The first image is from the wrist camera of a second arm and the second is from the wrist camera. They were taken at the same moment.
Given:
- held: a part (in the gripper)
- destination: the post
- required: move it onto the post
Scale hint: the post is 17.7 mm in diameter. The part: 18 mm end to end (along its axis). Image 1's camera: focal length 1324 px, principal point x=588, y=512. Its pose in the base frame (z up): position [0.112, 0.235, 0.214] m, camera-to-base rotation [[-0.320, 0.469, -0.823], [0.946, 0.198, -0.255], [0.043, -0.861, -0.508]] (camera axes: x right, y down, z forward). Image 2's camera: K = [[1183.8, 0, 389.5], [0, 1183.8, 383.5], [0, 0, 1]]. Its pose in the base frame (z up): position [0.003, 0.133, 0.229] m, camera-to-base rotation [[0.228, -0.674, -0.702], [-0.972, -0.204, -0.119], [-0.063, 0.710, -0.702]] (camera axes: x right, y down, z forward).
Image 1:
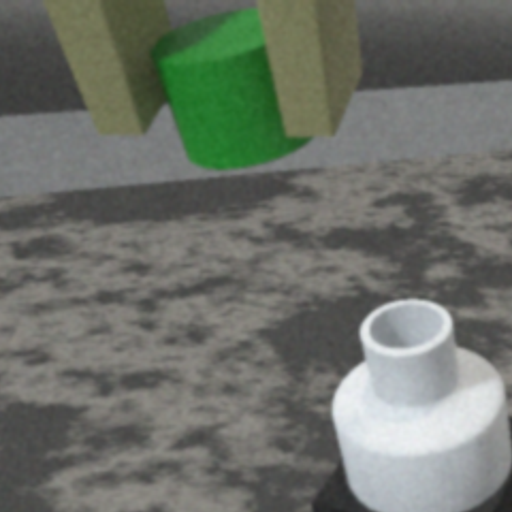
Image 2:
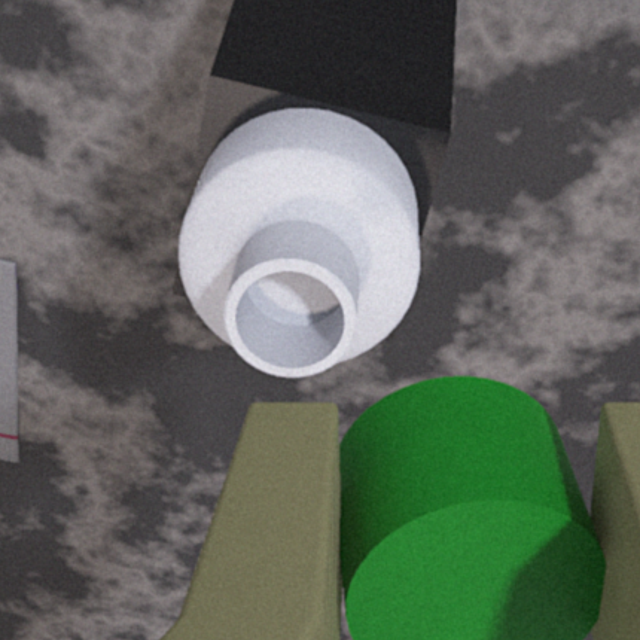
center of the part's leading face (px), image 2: x=447, y=469
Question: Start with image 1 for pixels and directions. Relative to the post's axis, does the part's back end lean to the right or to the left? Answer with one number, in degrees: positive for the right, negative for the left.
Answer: -4
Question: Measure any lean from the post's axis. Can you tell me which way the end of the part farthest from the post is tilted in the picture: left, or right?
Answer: Left
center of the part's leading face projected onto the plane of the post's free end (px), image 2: x=433, y=281
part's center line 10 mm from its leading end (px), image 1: x=235, y=82
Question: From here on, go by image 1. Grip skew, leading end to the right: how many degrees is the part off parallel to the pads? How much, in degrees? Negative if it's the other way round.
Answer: +6
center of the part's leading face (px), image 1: x=254, y=140
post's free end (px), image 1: x=406, y=326
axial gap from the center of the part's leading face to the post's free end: 42.9 mm
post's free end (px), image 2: x=290, y=320
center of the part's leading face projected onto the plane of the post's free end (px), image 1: x=304, y=342
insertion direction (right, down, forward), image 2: [0.00, -0.51, 0.86]
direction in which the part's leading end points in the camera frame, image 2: [-0.11, -0.58, 0.81]
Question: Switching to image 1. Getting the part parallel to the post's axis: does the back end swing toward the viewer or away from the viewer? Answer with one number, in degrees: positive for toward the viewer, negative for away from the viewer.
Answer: +7
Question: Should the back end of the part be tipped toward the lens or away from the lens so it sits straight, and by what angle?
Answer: Toward the lens, 7°
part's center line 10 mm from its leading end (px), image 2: x=463, y=539
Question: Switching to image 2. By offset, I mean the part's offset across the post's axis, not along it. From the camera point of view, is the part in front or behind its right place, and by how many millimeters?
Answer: In front, 6.7 mm
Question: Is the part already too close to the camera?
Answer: Yes
